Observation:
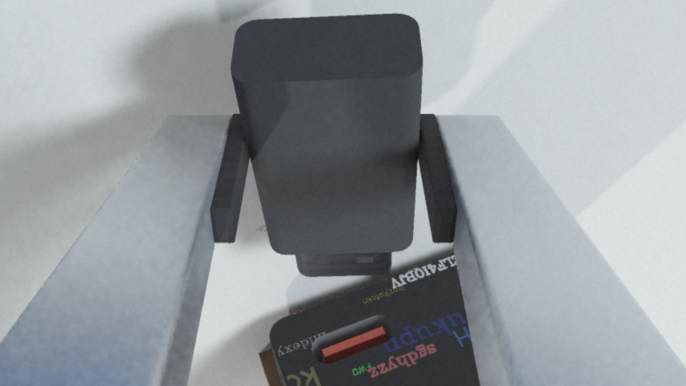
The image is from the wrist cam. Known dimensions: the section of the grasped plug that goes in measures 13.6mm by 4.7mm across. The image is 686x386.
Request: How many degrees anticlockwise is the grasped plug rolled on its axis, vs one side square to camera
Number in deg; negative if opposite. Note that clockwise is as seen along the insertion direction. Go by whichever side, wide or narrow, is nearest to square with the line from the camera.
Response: -4
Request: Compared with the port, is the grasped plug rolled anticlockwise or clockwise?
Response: Clockwise
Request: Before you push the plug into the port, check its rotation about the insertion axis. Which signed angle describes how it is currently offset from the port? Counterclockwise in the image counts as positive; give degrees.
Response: -22°
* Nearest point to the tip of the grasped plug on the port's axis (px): (345, 258)
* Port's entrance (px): (353, 338)
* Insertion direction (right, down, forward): [0.08, 0.72, 0.68]
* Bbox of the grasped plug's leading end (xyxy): [297, 247, 391, 277]
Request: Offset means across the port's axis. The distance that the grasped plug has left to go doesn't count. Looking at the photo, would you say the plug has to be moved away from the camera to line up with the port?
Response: Yes
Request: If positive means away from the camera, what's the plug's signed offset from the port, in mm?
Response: -0.7 mm
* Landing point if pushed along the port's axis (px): (352, 342)
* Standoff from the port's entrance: 21.4 mm
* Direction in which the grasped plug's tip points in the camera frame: [0.05, 0.64, 0.77]
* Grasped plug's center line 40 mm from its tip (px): (327, 54)
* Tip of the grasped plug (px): (344, 262)
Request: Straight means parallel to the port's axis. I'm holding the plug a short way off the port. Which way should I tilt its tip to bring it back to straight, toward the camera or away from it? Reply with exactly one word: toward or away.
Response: toward
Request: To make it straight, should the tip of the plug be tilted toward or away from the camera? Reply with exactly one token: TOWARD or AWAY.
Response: TOWARD
